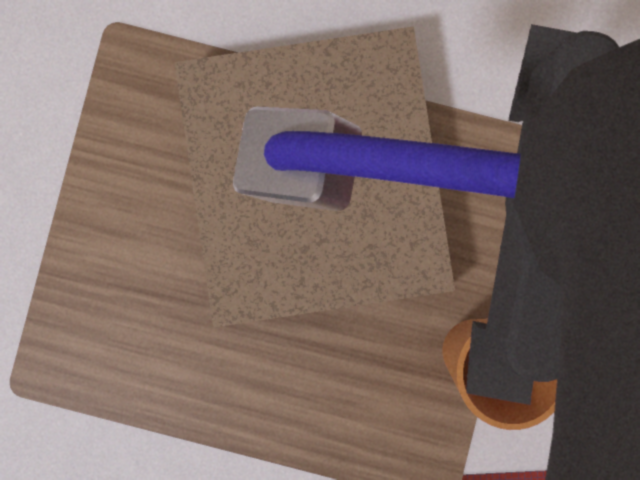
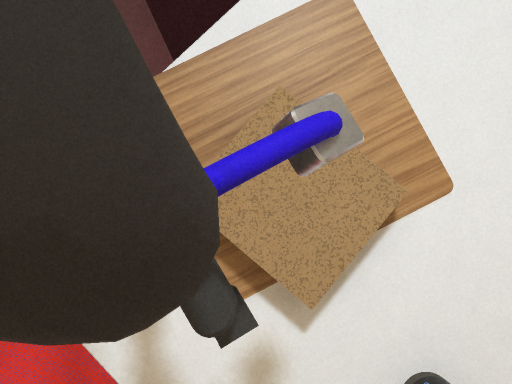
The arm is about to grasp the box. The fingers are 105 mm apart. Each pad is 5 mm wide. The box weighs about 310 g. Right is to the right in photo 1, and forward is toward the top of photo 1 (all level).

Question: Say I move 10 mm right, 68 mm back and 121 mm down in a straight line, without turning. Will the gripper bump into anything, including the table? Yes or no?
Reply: Yes
